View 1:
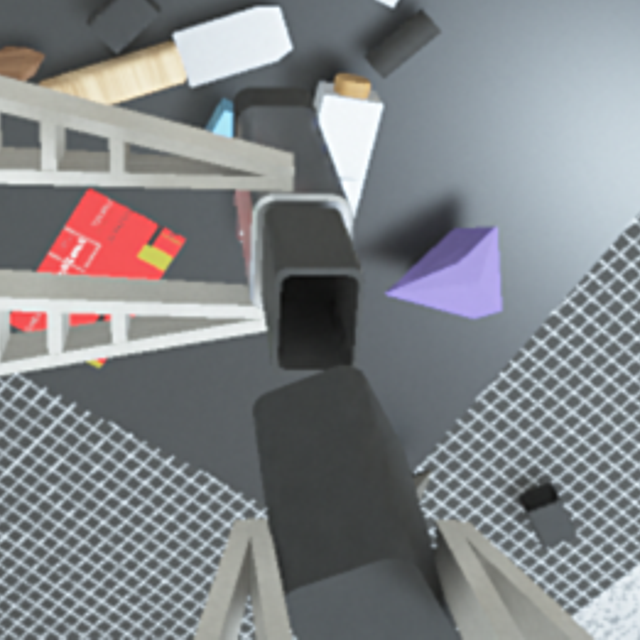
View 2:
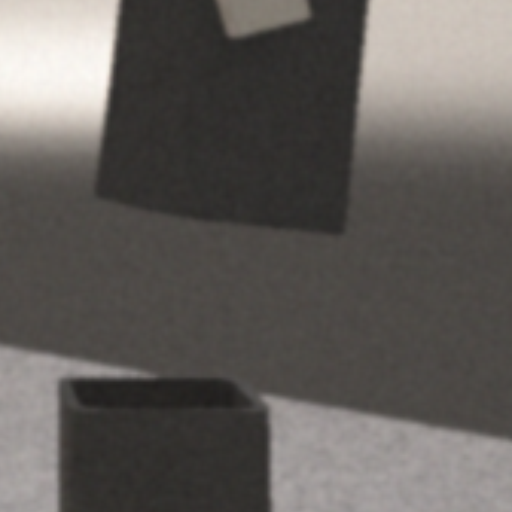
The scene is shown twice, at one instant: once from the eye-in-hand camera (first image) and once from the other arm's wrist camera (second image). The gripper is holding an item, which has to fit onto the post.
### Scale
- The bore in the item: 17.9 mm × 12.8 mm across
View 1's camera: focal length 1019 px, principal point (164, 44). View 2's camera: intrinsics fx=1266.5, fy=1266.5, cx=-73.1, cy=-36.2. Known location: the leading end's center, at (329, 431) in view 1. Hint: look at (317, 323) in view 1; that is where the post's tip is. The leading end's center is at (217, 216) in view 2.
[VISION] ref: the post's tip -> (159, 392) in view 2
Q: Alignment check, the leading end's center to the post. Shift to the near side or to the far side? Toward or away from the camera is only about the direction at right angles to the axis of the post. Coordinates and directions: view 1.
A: near side
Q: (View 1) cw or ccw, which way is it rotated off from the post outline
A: ccw
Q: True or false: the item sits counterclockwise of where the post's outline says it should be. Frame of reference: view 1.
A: True.
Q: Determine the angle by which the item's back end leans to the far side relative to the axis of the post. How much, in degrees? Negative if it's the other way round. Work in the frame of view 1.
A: +8.3
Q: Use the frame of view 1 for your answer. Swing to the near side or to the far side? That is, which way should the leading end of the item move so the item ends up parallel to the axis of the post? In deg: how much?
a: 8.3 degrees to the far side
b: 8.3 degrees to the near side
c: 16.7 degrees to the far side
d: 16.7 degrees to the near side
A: a
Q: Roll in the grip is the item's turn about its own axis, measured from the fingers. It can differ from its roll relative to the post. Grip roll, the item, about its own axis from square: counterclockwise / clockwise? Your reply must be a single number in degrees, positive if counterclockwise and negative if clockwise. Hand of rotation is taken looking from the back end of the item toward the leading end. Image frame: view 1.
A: +26.2
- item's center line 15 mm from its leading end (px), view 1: (352, 533)
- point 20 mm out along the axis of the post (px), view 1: (340, 416)
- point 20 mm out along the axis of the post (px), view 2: (156, 168)
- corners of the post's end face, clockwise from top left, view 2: (55, 376), (239, 376), (275, 411), (69, 411)
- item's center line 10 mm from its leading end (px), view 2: (230, 106)
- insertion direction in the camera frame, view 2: [0.00, 1.00, -0.08]
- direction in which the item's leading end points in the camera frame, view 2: [-0.14, 0.98, -0.11]
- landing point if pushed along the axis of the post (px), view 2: (220, 393)
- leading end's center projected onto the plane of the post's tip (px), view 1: (312, 356)
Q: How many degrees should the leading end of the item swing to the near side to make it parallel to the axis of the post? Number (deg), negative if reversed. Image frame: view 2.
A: -3.3
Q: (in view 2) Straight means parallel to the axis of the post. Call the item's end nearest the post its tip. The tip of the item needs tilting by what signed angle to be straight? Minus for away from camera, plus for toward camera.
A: -3.3°
